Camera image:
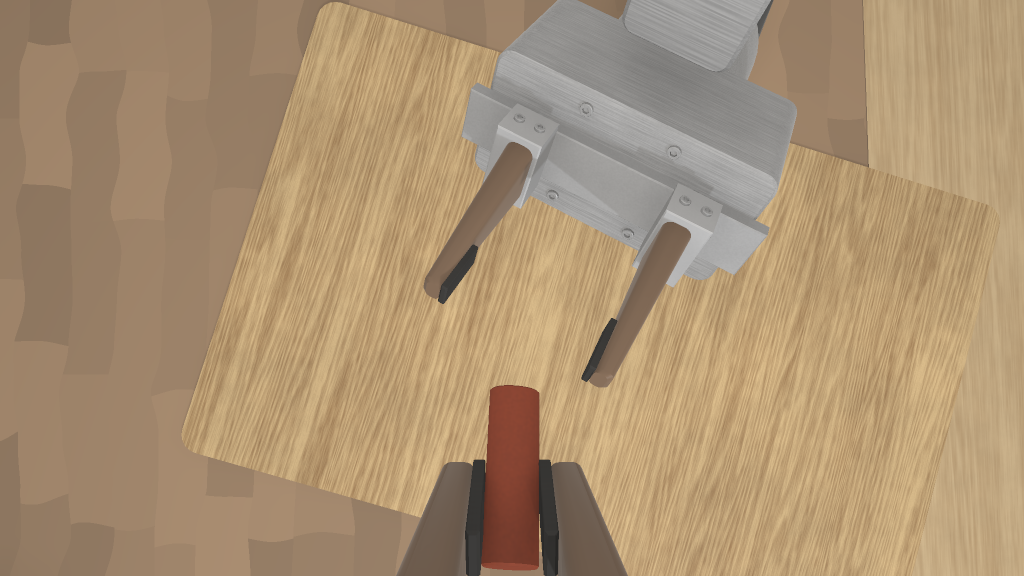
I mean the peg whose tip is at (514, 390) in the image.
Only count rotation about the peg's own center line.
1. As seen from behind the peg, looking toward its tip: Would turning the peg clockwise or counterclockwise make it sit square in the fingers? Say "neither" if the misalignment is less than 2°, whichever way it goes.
counterclockwise

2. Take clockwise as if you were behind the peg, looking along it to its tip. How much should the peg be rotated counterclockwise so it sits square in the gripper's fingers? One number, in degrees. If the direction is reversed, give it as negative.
8.6

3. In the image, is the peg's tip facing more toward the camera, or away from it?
away

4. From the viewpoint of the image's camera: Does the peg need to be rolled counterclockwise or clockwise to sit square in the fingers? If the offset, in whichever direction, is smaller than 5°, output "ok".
counterclockwise

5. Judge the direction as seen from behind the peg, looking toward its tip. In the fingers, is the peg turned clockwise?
yes
